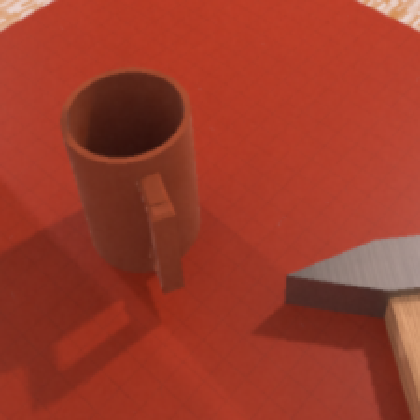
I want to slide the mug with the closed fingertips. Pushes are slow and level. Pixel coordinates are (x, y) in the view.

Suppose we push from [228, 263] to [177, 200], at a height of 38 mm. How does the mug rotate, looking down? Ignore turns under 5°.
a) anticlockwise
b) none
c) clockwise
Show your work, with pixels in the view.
In the view, it goes mostly up.
The center of mass is at [141, 187]. Projected to the push's height, it's at [142, 196].
The push's line passes right of the center of mass.
Pushing up, right of the center of mass, turns it counterclockwise.
Answer: a
